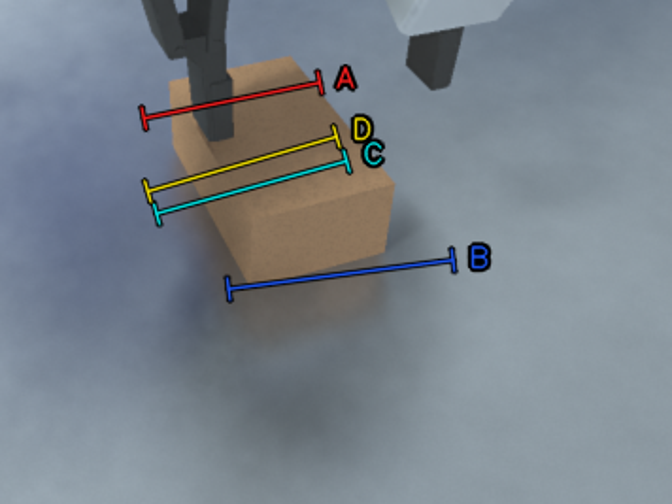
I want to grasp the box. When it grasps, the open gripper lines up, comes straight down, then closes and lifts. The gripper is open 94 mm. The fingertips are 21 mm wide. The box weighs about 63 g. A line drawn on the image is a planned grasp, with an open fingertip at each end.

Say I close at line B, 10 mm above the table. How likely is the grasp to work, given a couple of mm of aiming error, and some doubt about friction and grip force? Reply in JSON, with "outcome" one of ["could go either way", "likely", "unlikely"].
{"outcome": "unlikely"}
